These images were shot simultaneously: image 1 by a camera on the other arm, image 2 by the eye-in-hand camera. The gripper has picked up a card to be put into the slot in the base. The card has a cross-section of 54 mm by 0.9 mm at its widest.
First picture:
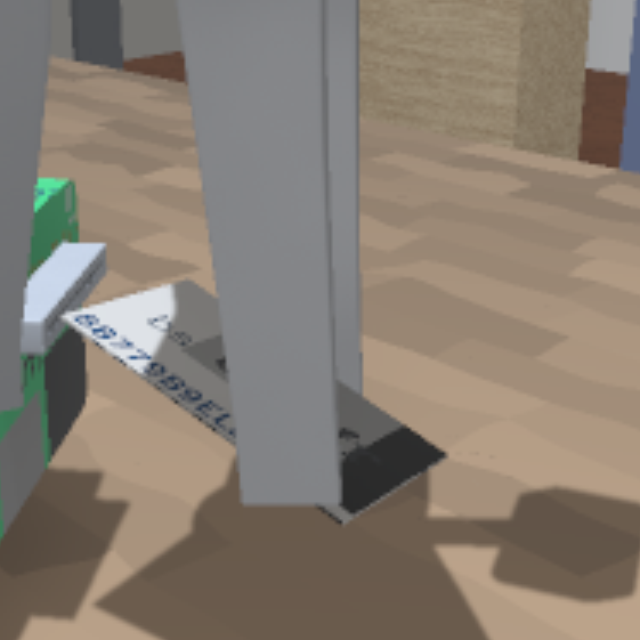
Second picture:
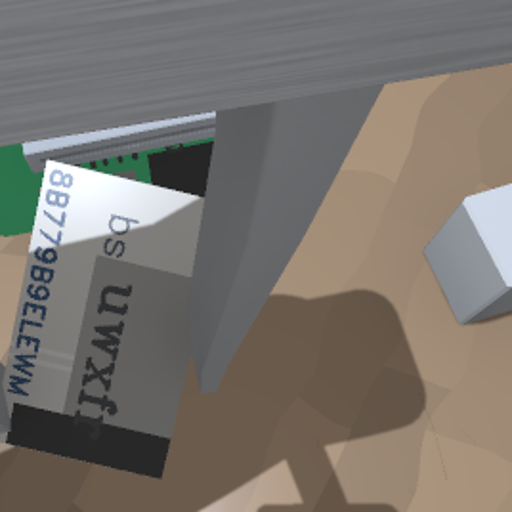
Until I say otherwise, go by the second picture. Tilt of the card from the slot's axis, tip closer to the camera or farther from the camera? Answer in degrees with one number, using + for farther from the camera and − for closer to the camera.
-23

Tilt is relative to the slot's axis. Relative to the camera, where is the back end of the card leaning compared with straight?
Away from the camera

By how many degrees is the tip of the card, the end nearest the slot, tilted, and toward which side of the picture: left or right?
25° to the right

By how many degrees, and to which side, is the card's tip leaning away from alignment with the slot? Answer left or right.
25 degrees, right

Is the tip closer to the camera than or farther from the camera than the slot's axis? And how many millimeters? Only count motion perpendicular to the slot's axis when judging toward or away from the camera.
closer, 0.1 mm
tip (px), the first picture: [127, 296]
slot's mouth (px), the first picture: [77, 295]
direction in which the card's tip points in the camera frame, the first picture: [-0.74, -0.52, 0.43]
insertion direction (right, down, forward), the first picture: [-0.98, -0.05, 0.21]
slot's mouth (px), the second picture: [129, 144]
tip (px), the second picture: [137, 181]
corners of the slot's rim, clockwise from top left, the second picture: [42, 160], [215, 125], [215, 128], [43, 163]
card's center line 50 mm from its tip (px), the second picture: [101, 347]
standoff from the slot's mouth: 13.5 mm
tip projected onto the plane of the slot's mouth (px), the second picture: [129, 143]
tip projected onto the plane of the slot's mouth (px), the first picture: [77, 294]

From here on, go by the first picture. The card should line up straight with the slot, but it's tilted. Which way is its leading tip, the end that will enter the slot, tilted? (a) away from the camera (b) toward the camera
a

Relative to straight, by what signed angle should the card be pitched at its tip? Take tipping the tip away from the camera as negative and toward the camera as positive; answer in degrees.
+18°
